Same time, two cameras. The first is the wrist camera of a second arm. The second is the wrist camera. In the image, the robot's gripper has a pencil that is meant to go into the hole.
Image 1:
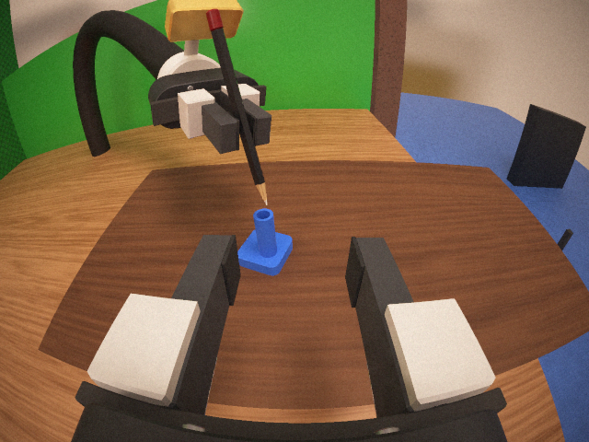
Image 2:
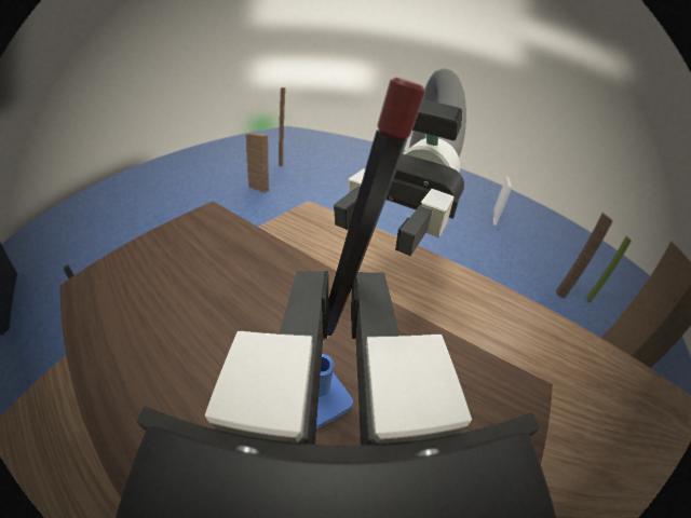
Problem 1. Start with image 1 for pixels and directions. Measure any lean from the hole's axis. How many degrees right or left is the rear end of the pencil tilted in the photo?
9° left.

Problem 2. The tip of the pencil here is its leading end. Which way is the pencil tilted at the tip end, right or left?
Right

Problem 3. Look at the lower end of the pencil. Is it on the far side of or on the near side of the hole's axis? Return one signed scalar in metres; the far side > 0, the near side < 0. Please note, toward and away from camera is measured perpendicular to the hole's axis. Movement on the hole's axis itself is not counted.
-0.0076

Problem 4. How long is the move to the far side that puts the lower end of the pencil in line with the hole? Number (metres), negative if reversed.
0.0076

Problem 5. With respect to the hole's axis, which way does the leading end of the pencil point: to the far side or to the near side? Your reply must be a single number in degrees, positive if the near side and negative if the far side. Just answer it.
7

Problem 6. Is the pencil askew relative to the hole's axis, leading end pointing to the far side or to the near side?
Near side

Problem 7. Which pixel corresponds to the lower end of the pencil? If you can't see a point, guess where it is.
[266, 205]

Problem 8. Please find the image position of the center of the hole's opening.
[263, 214]

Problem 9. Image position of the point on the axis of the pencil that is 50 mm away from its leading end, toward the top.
[247, 139]

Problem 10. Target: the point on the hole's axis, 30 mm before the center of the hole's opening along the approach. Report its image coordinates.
[259, 181]

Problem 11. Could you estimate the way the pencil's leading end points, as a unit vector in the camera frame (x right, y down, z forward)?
[0.20, 0.81, 0.55]

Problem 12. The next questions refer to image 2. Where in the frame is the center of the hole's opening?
[321, 364]

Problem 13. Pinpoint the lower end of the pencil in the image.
[323, 342]

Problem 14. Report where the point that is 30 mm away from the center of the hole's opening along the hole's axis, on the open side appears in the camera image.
[323, 339]

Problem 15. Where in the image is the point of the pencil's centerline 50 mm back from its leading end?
[337, 300]

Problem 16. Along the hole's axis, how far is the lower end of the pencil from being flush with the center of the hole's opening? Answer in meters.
0.0140 m

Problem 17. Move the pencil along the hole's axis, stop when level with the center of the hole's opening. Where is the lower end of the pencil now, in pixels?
[322, 353]

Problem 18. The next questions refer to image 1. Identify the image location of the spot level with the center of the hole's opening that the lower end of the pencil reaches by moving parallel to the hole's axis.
[268, 220]
